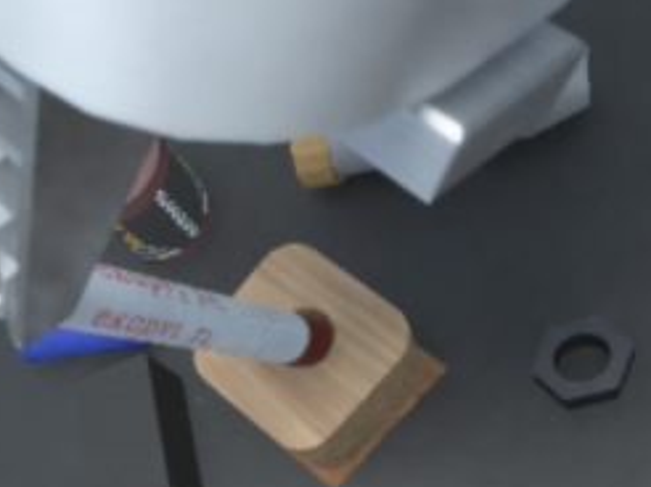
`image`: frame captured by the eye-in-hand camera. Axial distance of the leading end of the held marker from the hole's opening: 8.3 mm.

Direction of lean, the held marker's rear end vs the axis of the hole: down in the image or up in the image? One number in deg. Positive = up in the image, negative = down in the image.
-6

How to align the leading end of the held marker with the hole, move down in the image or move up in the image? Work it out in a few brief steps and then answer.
Leading end at (310, 343), hole at (302, 337)
Gap along the axis ≈ 8.3 mm
Pushed straight in, it lands at (317, 351)
Its miss has a component of 15.8 px down in the image
Scale that way ≈ 3.94 px/mm
Offset = 15.8 / 3.94 = 4.0 mm
Answer: Up

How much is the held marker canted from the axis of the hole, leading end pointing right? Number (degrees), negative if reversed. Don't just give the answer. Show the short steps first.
Leading end at (310, 343)
50 mm back along its center line: (197, 319)
If it were straight, that would be at (259, 278)
The difference has a component of 65.7 px left
At about 5.12 px/mm, that's 65.7 / 5.12 = 12.8 mm
Its rear end leans asin(12.8 / 50) = 15° that way, so its leading end points right
Answer: +15
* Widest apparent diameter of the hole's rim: 63 px
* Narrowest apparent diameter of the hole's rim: 56 px
